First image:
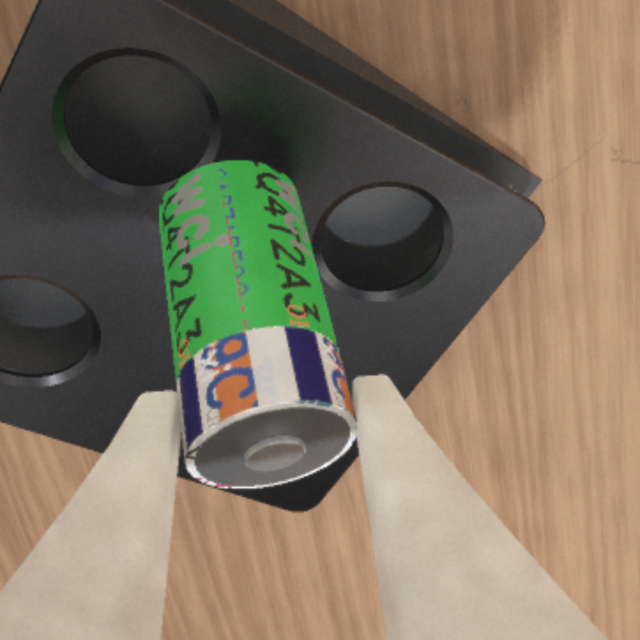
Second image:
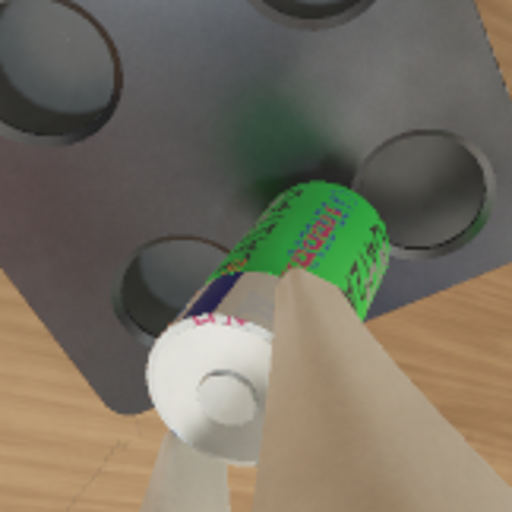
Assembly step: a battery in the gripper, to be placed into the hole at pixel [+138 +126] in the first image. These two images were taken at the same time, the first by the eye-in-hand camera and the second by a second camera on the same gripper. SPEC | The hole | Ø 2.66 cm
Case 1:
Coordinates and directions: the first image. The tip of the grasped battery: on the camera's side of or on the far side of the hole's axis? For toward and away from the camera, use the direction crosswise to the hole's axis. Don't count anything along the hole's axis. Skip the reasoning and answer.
far side

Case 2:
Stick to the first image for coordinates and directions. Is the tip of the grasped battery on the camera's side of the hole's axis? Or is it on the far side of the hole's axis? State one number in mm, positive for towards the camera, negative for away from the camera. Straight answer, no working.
-10

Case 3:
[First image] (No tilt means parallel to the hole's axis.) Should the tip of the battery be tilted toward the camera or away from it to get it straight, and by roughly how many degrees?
Away from the camera, 15°

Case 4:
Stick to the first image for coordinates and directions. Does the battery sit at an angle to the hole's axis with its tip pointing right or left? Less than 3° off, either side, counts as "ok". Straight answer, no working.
left

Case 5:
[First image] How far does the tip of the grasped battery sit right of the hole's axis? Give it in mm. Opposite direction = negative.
19

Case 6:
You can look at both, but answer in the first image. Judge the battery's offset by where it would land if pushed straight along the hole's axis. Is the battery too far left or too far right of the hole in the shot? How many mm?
Right, 19 mm
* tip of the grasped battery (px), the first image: (229, 209)
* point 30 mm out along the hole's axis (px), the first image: (115, 207)
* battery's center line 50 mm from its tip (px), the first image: (274, 449)
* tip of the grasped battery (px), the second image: (325, 242)
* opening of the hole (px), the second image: (423, 197)
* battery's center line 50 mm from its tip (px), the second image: (229, 395)
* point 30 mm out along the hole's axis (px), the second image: (449, 275)
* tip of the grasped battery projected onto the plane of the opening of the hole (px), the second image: (323, 222)
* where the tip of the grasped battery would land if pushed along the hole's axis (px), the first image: (230, 188)

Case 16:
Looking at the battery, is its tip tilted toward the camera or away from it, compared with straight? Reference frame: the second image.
away
